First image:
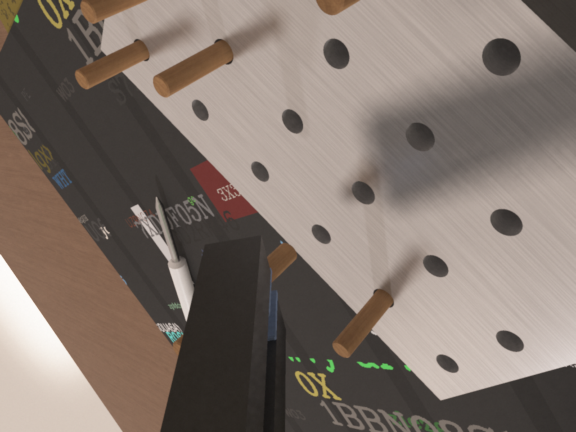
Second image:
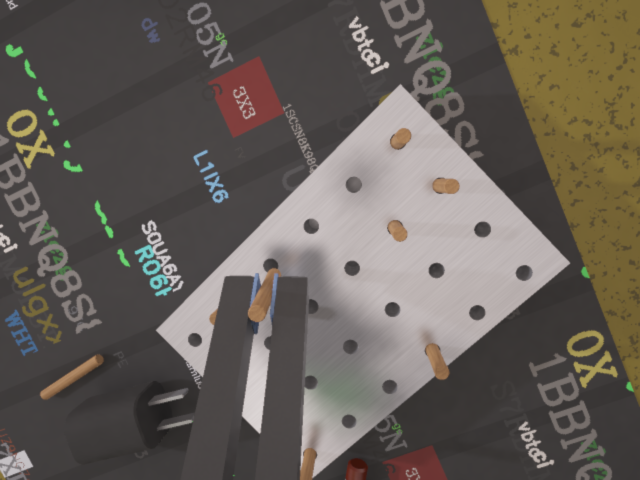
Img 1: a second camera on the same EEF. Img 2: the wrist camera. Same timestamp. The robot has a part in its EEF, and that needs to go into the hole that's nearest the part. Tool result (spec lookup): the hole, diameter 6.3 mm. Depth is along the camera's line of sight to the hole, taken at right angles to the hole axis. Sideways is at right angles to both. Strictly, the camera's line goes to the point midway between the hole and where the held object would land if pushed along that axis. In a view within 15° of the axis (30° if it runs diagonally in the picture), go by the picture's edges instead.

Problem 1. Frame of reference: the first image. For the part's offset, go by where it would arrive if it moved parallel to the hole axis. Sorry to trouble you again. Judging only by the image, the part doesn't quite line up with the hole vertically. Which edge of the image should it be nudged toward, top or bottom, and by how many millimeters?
Bottom, 2.6 mm
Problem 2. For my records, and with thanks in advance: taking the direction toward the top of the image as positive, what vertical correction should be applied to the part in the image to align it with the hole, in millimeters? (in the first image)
-2.6 mm
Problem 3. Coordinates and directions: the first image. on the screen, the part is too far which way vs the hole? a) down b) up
b
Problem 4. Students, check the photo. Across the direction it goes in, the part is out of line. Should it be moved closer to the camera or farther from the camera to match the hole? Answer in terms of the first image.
Farther
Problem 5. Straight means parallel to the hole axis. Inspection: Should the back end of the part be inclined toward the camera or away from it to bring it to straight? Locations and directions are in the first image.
The back end should be inclined 5.8° away from the camera.
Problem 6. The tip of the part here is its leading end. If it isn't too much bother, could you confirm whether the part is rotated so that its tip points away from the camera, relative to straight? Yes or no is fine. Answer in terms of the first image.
Yes
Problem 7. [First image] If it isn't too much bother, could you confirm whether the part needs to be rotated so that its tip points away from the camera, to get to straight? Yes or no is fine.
No
